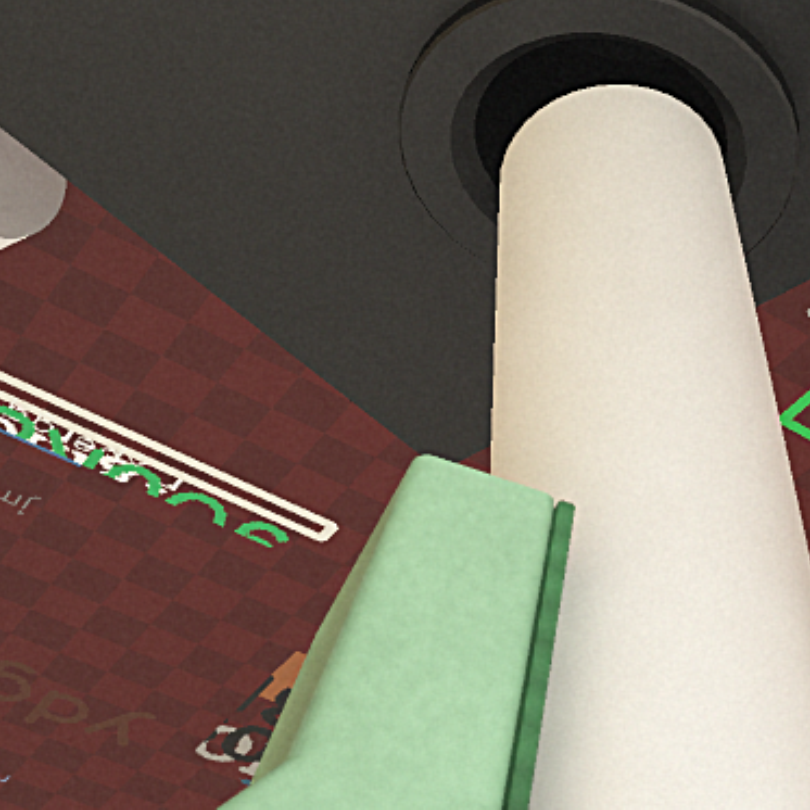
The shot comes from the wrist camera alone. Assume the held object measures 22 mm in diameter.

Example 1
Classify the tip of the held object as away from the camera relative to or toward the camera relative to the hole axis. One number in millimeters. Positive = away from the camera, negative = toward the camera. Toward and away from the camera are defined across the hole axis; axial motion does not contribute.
1.1
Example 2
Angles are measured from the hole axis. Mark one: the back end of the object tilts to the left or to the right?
right
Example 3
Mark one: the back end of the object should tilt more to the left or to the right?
left
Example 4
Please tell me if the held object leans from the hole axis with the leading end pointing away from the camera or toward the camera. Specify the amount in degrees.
Away, 8 deg
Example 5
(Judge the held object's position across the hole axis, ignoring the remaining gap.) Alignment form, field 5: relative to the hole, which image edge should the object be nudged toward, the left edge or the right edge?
Left edge
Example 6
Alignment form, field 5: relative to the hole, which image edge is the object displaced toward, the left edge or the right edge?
Right edge
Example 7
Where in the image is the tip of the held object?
(613, 181)
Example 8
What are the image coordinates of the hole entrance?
(598, 154)
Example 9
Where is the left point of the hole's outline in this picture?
(471, 133)
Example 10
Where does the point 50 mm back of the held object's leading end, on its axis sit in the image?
(651, 597)
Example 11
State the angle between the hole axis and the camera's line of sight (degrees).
40 deg
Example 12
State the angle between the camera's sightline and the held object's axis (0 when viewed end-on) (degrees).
34 deg
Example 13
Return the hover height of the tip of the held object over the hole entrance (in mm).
2.3 mm
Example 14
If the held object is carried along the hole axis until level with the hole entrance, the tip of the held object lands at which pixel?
(615, 166)
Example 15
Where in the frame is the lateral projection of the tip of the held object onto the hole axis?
(596, 169)
